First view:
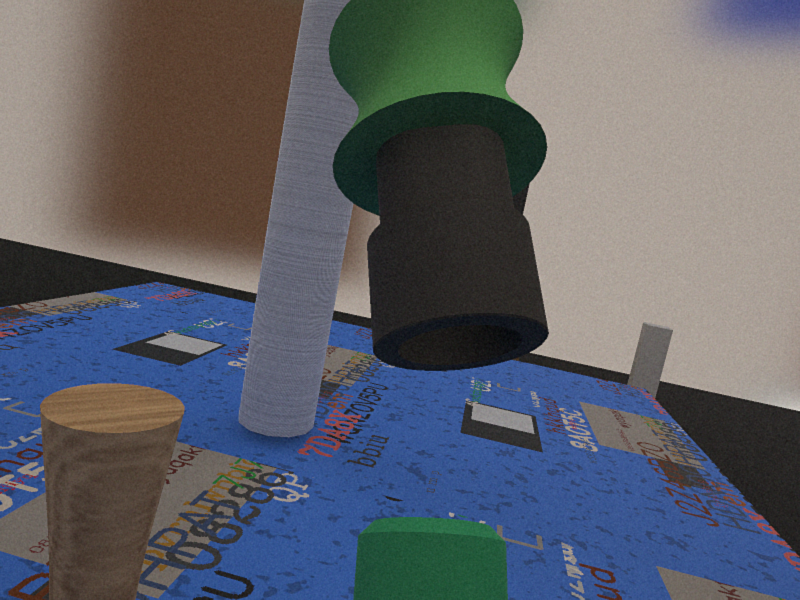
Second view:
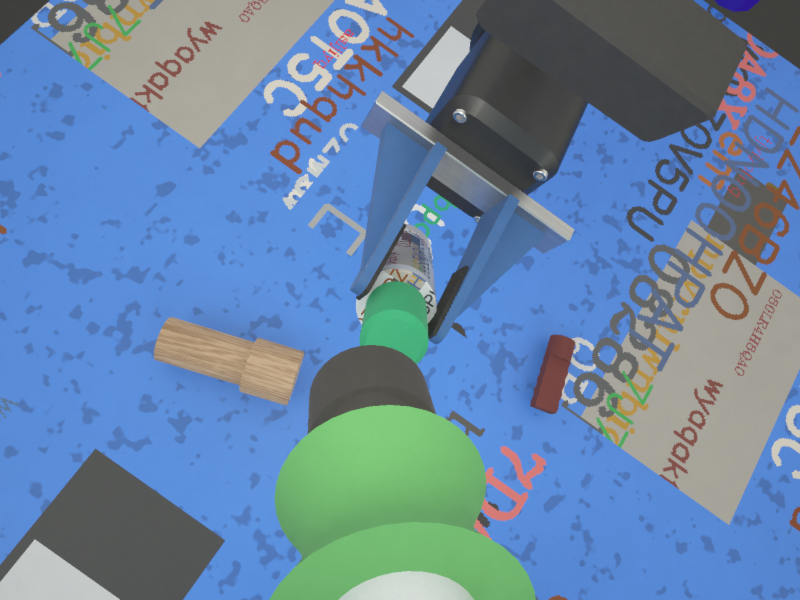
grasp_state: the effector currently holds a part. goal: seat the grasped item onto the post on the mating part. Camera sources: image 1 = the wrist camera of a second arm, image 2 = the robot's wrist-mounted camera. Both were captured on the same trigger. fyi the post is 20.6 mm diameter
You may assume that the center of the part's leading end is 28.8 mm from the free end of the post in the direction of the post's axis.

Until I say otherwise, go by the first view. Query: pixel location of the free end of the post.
(431,525)
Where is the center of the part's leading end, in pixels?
(460,346)
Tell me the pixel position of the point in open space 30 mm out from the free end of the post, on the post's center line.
(436,331)
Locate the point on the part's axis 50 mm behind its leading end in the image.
(432,111)
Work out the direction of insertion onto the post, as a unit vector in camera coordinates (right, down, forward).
[-0.05, 0.89, -0.45]
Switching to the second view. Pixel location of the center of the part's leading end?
(368,397)
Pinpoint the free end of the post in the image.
(393,344)
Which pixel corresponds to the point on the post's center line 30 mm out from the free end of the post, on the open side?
(390,398)
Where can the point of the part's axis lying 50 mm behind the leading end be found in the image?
(390,551)
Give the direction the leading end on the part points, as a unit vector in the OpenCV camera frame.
[-0.12, -0.37, 0.92]
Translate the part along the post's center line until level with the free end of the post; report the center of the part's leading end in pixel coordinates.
(375,345)
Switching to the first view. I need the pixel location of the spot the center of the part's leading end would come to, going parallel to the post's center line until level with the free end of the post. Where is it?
(459,529)
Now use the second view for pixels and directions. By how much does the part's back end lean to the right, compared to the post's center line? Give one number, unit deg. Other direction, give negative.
8
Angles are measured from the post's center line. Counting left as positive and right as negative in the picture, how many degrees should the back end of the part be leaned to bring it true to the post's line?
8°
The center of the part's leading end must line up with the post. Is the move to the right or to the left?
Right
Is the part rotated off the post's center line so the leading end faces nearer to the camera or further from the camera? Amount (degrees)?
Further, 1°
